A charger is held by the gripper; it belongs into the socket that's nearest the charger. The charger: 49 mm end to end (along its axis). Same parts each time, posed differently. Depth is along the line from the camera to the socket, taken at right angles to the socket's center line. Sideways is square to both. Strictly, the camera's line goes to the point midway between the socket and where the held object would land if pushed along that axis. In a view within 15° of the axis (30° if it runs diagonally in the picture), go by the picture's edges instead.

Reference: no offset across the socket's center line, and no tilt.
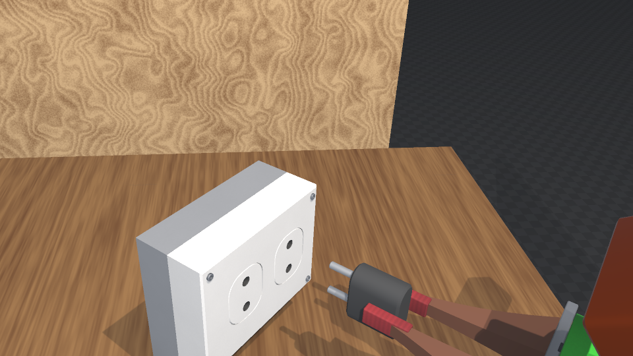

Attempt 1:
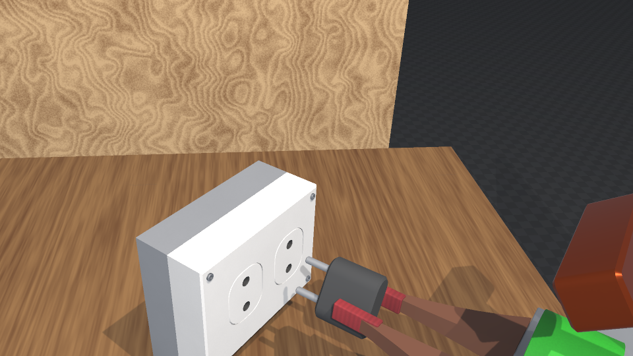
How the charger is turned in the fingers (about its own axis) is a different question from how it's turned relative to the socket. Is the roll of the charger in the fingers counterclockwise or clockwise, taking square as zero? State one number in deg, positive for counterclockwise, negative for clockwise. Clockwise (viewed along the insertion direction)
-22.5

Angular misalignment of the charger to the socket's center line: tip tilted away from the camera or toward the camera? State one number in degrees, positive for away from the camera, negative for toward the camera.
-1.3

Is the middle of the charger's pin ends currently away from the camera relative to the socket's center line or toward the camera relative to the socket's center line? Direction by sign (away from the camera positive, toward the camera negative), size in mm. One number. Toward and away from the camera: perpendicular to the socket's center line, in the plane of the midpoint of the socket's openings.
-8

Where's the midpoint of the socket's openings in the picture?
[289, 256]

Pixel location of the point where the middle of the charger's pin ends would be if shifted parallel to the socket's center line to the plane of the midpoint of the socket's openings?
[279, 262]

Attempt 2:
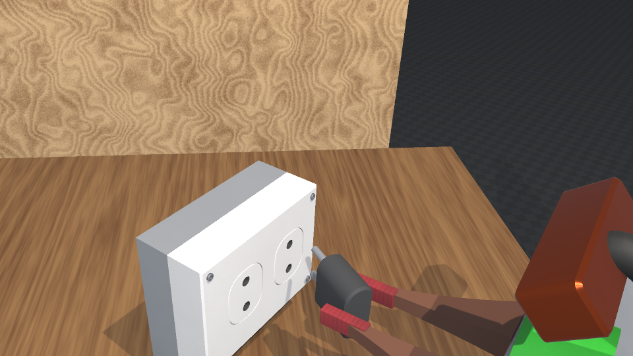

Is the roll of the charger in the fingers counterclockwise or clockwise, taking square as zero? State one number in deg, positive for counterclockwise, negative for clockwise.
0.0

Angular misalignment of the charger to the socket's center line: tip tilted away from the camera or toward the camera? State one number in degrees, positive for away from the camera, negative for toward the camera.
18.9

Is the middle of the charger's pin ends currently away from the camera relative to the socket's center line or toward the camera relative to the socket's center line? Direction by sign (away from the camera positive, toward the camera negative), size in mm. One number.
-4

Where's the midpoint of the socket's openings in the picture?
[289, 256]

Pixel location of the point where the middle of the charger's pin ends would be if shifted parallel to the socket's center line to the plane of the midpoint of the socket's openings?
[289, 249]

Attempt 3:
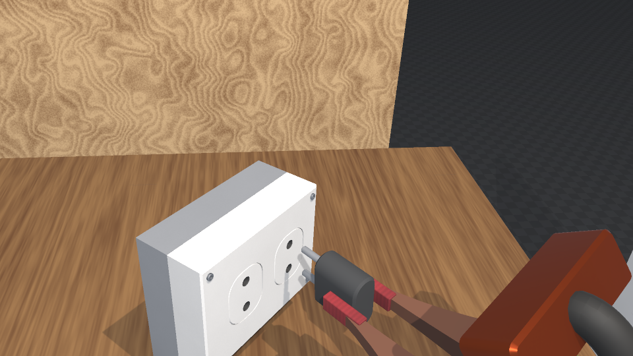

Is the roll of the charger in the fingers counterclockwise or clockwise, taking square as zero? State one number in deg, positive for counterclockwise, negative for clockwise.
0.0

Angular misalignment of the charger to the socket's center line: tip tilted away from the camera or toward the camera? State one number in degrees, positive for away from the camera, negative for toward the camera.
8.0

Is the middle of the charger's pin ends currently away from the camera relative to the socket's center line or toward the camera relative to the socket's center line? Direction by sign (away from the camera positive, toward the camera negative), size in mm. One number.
-5

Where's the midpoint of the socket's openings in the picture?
[289, 256]

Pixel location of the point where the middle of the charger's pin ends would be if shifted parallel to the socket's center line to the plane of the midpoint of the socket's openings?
[286, 252]

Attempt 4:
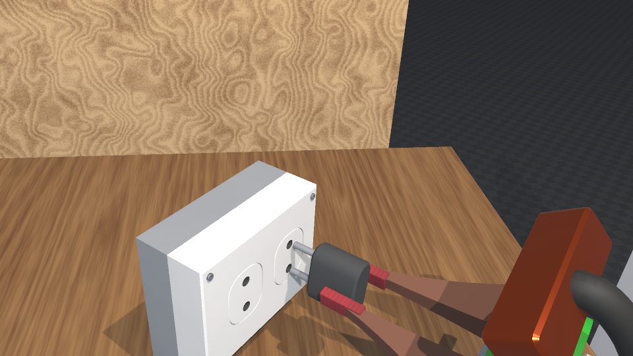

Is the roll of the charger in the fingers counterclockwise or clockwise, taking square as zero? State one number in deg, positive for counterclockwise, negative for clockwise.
-19.6

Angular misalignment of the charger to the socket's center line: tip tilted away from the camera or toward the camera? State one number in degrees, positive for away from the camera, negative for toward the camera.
0.0

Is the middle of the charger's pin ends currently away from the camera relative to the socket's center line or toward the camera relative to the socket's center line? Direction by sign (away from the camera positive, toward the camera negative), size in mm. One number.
2

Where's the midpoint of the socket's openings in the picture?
[289, 256]

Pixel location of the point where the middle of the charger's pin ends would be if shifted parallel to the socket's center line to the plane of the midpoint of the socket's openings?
[291, 256]

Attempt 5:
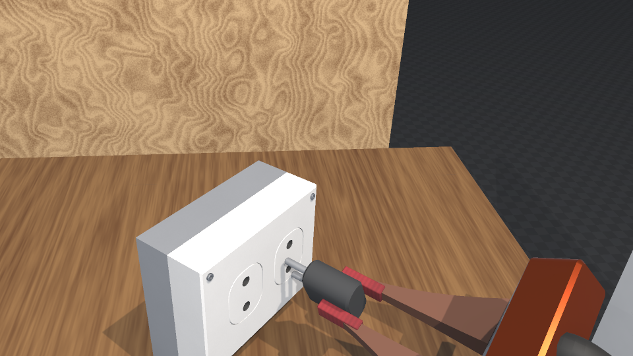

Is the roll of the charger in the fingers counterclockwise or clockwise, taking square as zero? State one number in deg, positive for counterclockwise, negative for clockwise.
7.6

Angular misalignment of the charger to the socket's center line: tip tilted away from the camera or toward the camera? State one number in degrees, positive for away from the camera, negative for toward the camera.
-1.4

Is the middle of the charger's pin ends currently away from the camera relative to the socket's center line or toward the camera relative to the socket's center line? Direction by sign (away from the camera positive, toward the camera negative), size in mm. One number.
2

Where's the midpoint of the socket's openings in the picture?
[289, 256]

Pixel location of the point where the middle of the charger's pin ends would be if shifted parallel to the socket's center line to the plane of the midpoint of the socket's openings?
[286, 265]
